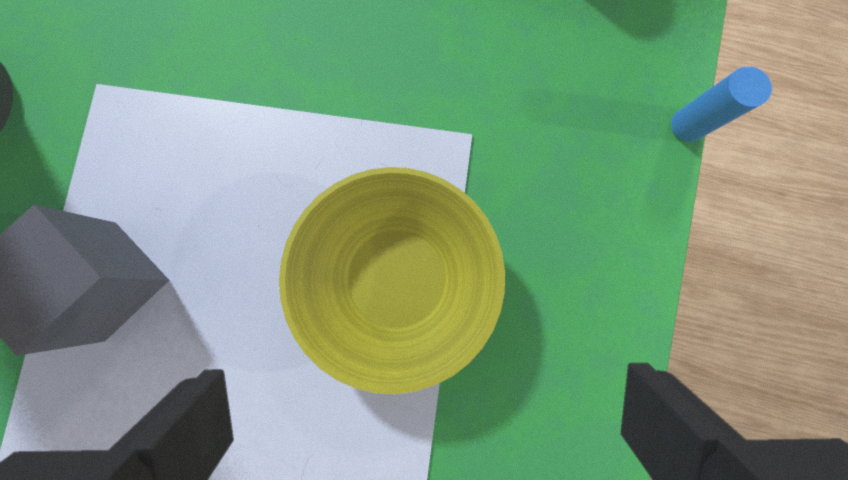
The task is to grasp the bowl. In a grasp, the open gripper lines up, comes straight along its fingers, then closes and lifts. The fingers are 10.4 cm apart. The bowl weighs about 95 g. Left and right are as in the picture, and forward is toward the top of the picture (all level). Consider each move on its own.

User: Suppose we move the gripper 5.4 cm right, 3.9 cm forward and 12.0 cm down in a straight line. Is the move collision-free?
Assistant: Yes.

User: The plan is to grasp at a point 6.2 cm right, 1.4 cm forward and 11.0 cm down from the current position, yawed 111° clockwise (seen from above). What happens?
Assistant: The fingers miss it, and close on air.
